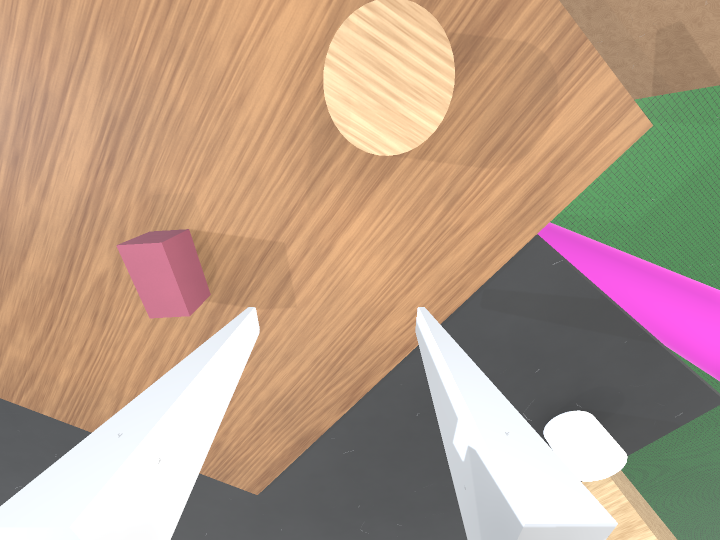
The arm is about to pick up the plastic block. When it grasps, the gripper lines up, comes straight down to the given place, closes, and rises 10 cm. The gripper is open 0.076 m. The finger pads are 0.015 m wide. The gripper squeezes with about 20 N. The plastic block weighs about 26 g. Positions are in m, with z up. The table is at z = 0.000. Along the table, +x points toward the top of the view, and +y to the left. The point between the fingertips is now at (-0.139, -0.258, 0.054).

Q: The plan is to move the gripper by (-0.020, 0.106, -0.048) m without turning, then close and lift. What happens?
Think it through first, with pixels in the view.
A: Open fingertips: (127, 302) and (242, 302)
Their height above the table: 0.006 m
Way in: clear.
The fingers overlap it by 0.019 m from their tips.
Width at the pads: 0.024 m
Once gripped, the pads press on it head-on.
Weight: about 26 g
Center of mass: (169, 273), 0.022 m horizontally from the middle of where it's gripped
The pads can hold that.
Answer: It's held firmly, and lifts cleanly.
